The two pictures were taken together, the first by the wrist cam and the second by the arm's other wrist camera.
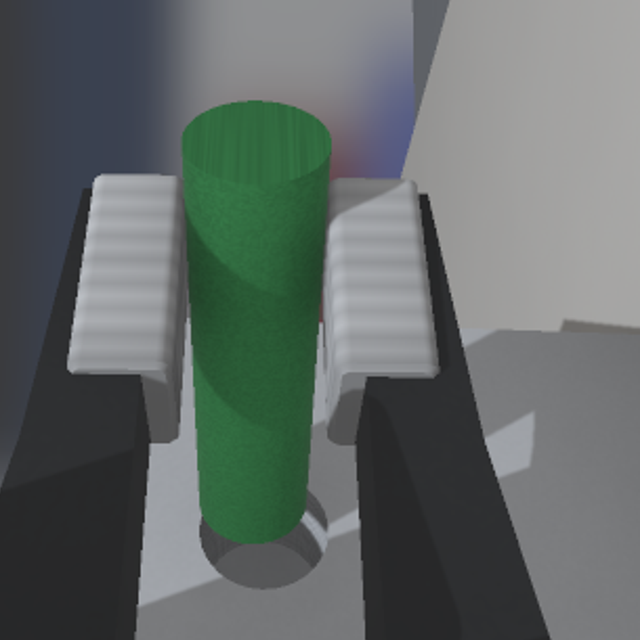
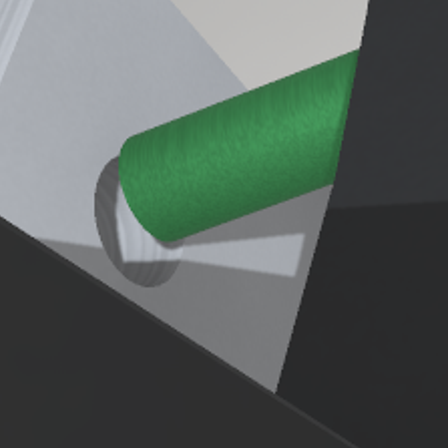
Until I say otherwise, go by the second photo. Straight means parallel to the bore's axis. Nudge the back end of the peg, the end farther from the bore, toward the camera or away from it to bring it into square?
Toward the camera
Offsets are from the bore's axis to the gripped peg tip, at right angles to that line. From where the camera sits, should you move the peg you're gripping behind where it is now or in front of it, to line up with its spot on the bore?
In front
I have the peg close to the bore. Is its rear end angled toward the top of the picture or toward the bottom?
Top
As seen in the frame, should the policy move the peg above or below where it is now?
Below
